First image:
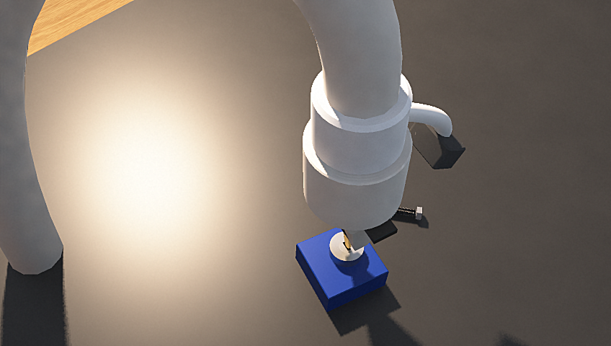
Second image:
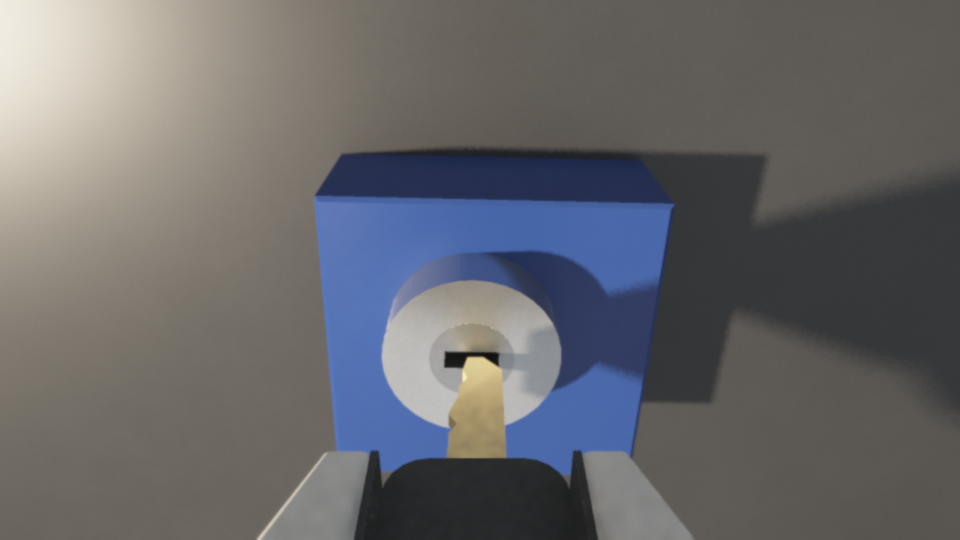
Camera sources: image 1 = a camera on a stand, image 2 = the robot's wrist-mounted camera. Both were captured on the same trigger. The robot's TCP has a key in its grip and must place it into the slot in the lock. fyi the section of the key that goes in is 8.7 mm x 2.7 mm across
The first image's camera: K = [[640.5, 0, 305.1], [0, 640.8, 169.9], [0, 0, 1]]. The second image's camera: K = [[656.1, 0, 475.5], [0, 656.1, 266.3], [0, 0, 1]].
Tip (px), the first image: (347, 245)
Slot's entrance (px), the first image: (346, 245)
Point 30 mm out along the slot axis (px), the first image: (350, 227)
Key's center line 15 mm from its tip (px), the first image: (347, 237)
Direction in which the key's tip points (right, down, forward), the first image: [0.07, 0.56, 0.83]
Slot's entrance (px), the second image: (471, 360)
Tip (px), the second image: (475, 363)
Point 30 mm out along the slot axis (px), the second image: (470, 489)
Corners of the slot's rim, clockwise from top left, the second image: (444, 351), (499, 352), (498, 368), (444, 367)
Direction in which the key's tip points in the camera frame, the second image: [0.00, -0.56, 0.83]
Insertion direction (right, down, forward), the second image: [0.00, -0.44, 0.90]
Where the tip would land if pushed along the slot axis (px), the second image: (475, 359)
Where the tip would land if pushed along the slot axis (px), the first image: (347, 246)
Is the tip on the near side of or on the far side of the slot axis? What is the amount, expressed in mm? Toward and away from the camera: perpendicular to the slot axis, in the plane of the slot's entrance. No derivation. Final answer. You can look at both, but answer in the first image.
Near side, 0.4 mm
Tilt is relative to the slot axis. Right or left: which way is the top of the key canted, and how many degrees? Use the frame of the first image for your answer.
Left, 5.8 degrees
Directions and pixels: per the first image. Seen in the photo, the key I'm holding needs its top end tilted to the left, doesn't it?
No
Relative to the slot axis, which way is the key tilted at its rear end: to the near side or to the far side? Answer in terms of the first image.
Near side
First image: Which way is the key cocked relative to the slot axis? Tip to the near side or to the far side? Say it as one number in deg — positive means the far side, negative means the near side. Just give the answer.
+5.0
